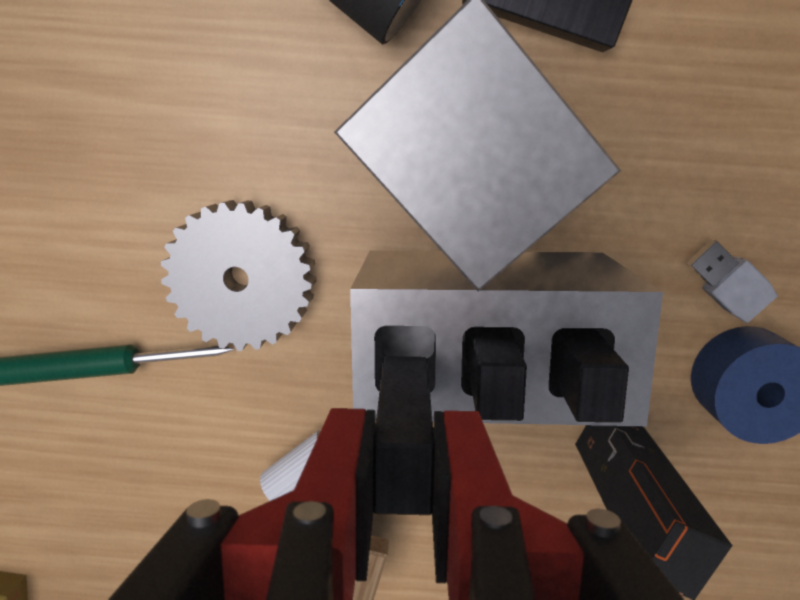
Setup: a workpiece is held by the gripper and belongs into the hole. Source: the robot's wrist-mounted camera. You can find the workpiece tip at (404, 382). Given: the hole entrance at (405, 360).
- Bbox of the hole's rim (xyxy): [374, 325, 436, 395]
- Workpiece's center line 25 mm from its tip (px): (404, 422)
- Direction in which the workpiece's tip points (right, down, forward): [0.01, -0.25, 0.97]
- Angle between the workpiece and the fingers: 0.2 degrees
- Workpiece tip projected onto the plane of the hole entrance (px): (405, 373)
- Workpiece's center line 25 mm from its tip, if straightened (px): (400, 423)
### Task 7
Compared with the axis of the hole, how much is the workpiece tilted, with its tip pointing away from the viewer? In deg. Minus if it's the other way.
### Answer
1.1
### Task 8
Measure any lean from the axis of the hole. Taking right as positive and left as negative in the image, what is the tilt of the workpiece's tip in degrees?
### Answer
-1.7°
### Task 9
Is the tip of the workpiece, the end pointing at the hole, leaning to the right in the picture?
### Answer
No
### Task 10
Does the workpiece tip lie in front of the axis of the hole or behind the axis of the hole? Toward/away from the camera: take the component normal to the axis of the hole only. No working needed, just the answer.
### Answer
Behind
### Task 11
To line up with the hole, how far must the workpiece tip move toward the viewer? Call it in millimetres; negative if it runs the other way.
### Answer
3.8
